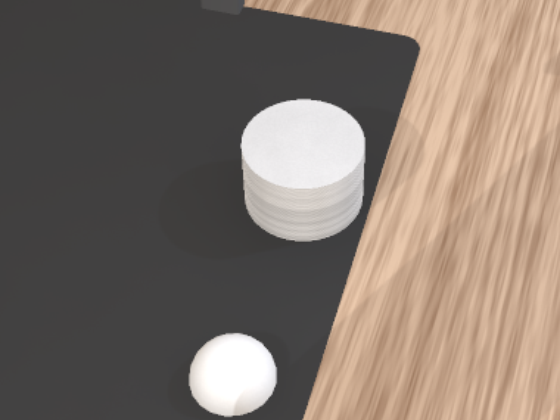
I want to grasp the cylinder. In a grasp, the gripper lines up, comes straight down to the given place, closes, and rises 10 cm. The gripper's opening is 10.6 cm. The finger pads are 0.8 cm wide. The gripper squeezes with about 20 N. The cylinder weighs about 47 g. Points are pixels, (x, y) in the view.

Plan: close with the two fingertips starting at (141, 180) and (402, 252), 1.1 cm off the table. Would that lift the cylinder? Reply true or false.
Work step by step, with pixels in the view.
Way in: clear.
The fingers overlap it by 1.9 cm from their tips.
They meet a corner or a slope.
That's too steep for friction to hold.
Answer: false
